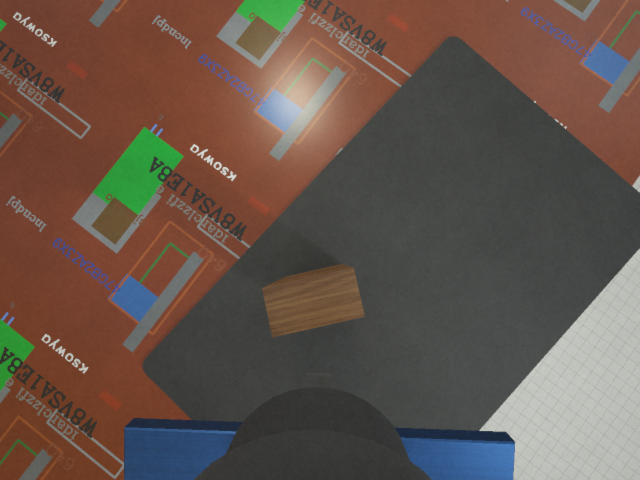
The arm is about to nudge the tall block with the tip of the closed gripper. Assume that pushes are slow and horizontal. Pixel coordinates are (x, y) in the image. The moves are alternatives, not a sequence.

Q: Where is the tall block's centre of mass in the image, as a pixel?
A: [315, 291]

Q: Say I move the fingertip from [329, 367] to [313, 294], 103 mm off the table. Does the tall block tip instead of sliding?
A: Yes.

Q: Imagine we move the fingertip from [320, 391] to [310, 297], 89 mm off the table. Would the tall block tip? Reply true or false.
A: true
